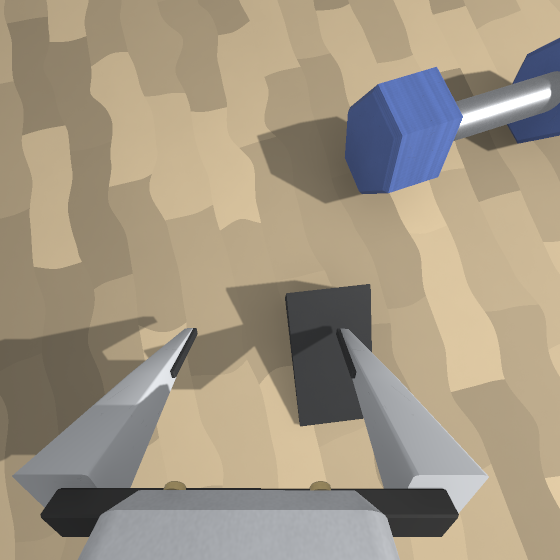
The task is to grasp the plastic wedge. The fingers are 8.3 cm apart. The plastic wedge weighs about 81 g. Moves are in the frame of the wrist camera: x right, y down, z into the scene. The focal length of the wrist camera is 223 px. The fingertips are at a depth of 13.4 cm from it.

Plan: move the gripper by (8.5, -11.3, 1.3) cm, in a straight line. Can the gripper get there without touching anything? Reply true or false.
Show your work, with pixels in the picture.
Path of the gripper's tip: (266, 330) to (398, 154)
Height above the table: 3.3 cm to 3.7 cm
After 2.2 cm, a finger hits the plastic wedge at (357, 303).
Answer: false
